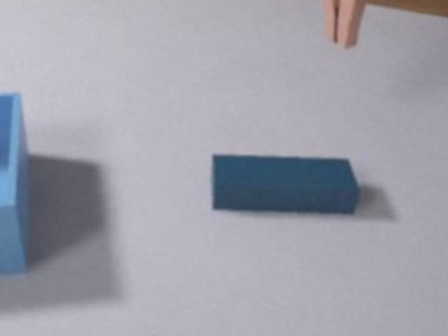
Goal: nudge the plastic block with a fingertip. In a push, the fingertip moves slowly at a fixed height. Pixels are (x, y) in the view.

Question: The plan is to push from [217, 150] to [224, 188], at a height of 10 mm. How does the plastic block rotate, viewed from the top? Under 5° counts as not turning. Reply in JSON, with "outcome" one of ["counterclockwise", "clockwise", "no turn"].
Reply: {"outcome": "counterclockwise"}
